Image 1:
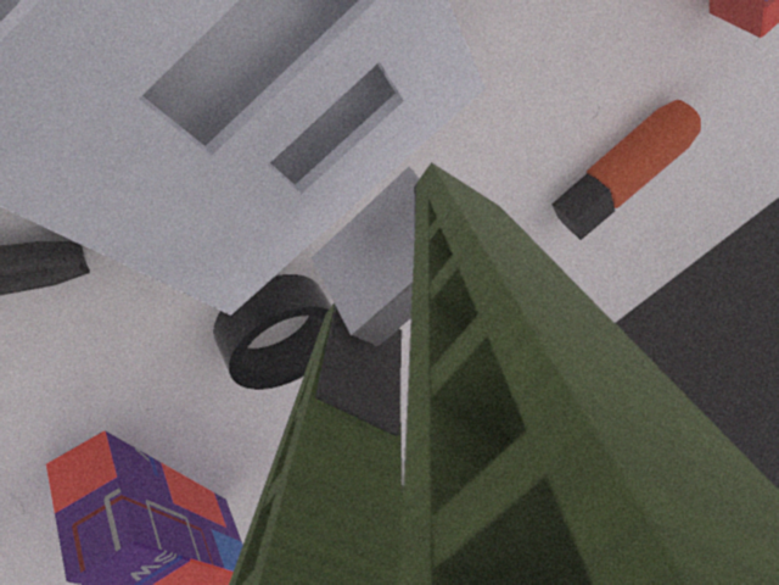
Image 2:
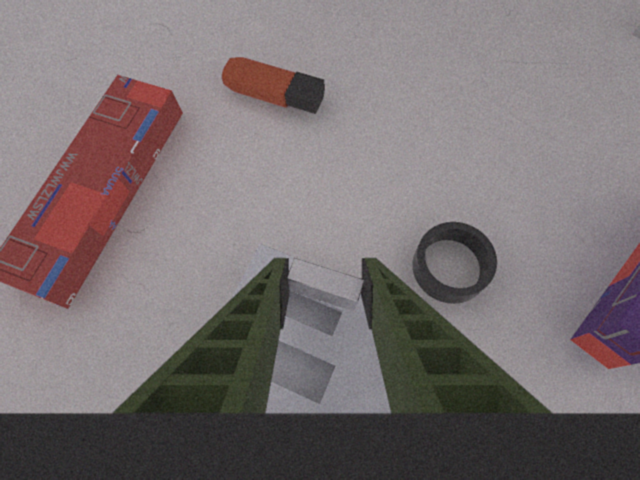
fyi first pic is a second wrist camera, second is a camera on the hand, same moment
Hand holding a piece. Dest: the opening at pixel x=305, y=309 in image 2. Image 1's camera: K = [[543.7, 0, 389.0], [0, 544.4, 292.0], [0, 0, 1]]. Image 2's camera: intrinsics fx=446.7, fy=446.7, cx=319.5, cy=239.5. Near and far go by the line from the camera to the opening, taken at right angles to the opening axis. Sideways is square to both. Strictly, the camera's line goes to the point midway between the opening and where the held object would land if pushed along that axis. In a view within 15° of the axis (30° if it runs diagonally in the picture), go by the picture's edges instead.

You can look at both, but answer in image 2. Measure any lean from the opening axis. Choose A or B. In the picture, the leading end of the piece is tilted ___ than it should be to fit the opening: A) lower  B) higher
B
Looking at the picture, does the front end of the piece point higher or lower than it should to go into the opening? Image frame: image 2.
higher
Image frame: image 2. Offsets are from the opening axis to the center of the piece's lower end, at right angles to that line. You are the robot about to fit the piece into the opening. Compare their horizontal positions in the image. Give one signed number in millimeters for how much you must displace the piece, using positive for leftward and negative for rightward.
+8.1 mm
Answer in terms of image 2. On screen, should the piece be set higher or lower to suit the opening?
lower
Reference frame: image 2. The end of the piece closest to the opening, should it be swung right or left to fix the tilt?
It should be swung right.
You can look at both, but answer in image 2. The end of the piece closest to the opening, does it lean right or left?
It leans left.
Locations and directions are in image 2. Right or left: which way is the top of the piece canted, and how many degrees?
Right, 1.8 degrees
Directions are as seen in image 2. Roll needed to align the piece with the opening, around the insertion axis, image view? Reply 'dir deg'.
cw 5.5
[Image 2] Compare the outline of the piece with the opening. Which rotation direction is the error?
Counterclockwise
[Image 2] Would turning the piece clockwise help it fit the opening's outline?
Yes.
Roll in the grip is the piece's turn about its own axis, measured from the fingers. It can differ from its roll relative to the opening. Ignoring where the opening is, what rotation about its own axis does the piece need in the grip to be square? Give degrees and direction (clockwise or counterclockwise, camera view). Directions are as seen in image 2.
18.0° counterclockwise
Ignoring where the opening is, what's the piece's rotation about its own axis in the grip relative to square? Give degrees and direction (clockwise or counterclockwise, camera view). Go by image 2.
18.0° clockwise
